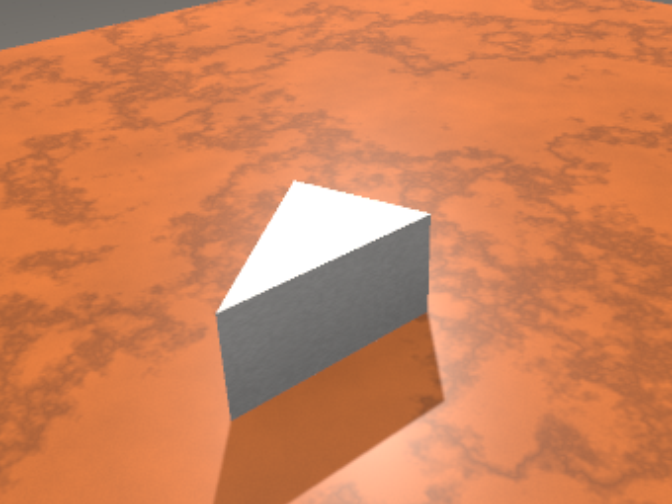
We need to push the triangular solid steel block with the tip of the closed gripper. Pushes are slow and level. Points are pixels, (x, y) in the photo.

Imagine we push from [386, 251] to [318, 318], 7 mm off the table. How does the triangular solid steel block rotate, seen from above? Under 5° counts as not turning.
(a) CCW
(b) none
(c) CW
b
